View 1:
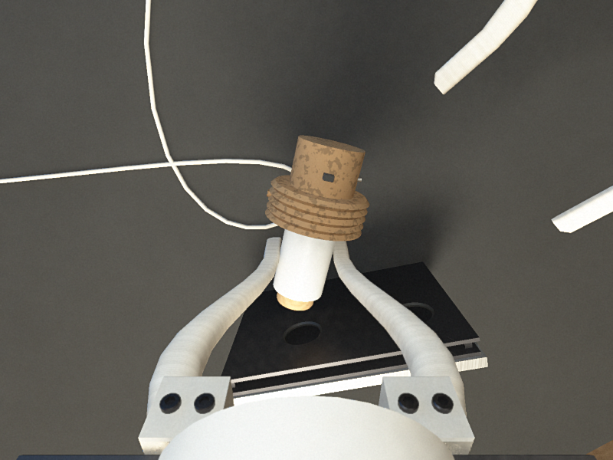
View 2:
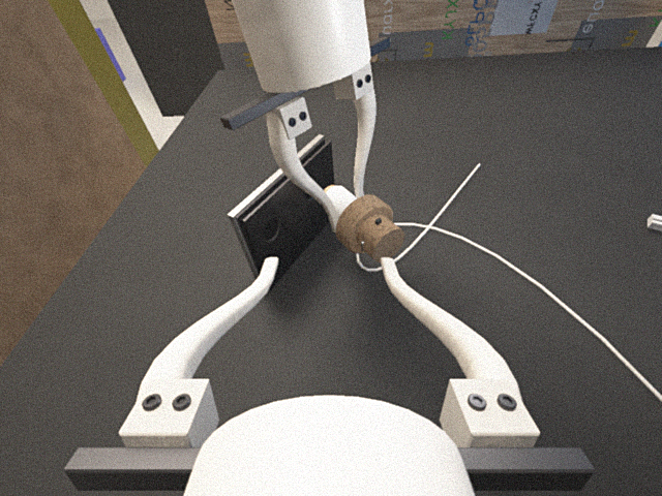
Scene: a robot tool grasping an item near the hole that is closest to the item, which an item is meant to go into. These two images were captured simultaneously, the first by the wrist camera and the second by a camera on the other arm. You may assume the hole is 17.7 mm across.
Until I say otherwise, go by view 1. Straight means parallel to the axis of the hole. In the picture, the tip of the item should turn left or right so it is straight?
right

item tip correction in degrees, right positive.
24

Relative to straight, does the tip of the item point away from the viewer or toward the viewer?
away

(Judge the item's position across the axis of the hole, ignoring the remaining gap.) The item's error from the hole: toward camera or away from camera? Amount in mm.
Toward camera, 2 mm.
